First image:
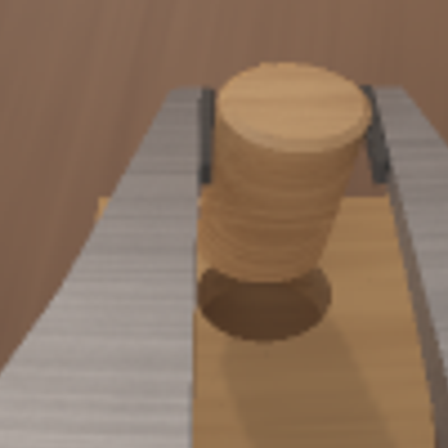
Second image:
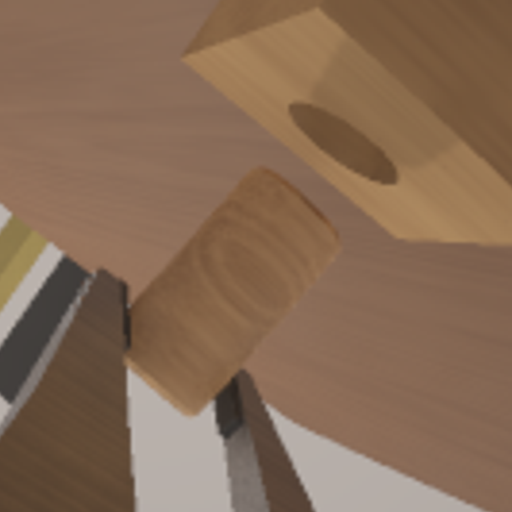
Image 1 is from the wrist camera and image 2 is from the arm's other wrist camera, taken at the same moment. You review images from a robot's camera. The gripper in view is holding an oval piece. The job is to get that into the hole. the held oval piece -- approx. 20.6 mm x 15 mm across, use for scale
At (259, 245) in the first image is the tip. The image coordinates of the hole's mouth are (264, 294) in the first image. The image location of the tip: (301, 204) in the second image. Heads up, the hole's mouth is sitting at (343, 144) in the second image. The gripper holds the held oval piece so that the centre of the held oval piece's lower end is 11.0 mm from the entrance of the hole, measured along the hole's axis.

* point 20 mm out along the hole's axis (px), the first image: (268, 248)
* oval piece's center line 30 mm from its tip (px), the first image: (287, 136)
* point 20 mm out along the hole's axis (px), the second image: (280, 247)
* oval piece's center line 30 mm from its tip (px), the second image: (179, 344)
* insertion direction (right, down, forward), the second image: [0.56, -0.79, 0.24]
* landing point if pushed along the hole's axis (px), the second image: (334, 149)
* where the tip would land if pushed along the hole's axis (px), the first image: (257, 270)
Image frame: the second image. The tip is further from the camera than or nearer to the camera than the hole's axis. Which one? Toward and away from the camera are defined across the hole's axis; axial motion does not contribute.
further
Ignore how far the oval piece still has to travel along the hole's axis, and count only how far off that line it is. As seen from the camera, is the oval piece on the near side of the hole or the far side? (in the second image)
far
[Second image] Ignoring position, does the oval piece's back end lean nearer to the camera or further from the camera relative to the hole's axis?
further
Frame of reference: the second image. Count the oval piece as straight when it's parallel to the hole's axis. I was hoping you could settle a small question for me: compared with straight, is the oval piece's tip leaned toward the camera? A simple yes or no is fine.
Yes
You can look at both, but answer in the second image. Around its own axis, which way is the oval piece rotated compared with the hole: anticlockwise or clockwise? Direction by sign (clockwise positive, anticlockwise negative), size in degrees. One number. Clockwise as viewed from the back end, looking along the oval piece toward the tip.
0
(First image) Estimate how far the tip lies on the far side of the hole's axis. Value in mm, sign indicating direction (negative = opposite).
4
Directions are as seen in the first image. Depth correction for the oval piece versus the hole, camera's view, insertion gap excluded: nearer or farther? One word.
nearer
